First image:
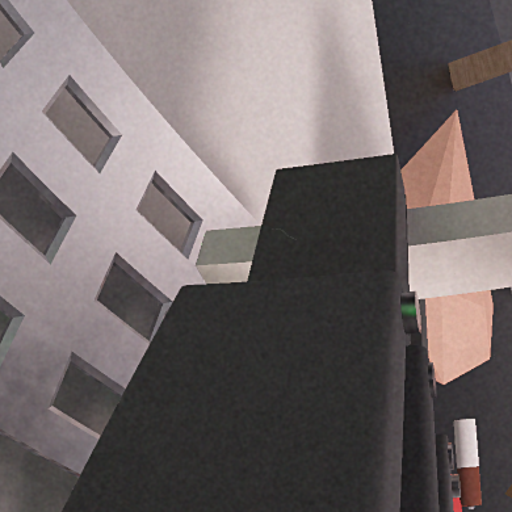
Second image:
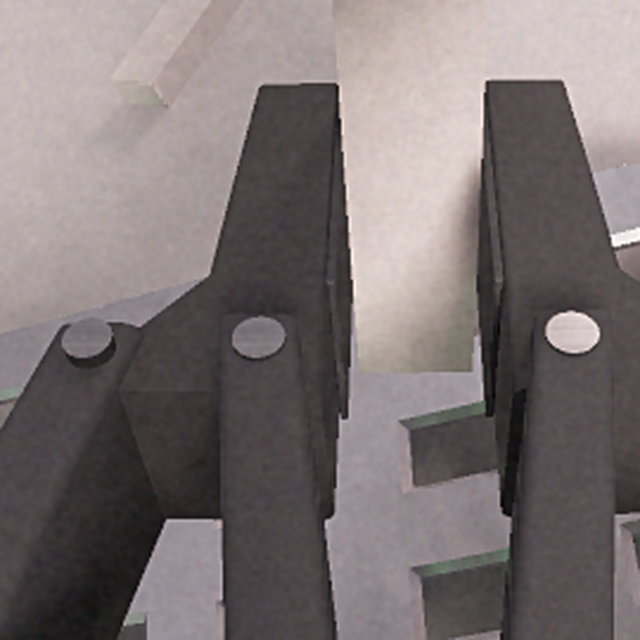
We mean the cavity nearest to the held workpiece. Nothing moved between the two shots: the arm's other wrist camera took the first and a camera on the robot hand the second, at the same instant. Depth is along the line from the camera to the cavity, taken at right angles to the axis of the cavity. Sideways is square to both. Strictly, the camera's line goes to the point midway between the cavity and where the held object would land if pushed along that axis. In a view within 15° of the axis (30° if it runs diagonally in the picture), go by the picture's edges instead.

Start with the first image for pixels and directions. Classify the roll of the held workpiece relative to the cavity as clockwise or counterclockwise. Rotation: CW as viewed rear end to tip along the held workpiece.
Clockwise
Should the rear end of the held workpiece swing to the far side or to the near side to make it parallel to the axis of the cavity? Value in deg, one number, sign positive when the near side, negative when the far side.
+17
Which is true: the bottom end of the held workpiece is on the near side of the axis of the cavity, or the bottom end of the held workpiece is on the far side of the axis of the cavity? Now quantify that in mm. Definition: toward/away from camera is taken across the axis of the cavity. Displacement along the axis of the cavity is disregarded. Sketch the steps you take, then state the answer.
The first image: tip at [213, 273], cavity at [135, 301]
The second image: tip at [415, 348], cavity at [459, 443]
Let g be the gap along the axis, d the offset away from the first image's camera, and s the offset downward in the first image
s ≈ -2.7 mm
In the first image it looks 15.6 mm out along the axis: 0.66 g + 0.75 d + 0.01 s = 15.6
In the second image it looks 1.6 mm across the axis (right is positive): 0.94 d + 0.35 s = 1.6
Solving: g = 20.6 mm, d = 2.7 mm
Final answer: 2.7 mm to the far side
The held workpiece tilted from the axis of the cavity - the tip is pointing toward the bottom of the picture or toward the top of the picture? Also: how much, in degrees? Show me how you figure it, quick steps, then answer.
Tip at [213, 273]
50 mm back along its center line: [483, 245]
If it were straight, that would be at [464, 212]
The difference has a component of 38.8 px toward the bottom of the picture
At about 6.11 px/mm, that's 38.8 / 6.11 = 6.4 mm
Its rear end leans asin(6.4 / 50) = 7° that way, so its tip points toward the top of the picture
Final answer: 7° up
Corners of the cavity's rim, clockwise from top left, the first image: [117, 260], [167, 302], [153, 340], [100, 299]
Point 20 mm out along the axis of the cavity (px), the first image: [205, 289]
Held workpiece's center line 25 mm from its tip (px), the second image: [413, 208]
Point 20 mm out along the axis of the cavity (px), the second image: [417, 375]
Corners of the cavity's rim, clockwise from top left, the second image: [405, 426], [506, 402], [515, 461], [410, 484]
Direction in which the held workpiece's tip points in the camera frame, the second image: [0.03, 0.71, 0.71]
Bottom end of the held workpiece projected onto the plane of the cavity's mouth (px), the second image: [458, 420]
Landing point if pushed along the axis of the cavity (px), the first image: [142, 287]
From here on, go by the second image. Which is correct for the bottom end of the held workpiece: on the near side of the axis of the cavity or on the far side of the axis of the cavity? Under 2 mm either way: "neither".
Far side
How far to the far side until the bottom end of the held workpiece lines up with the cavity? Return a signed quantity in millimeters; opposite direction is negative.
-3.5
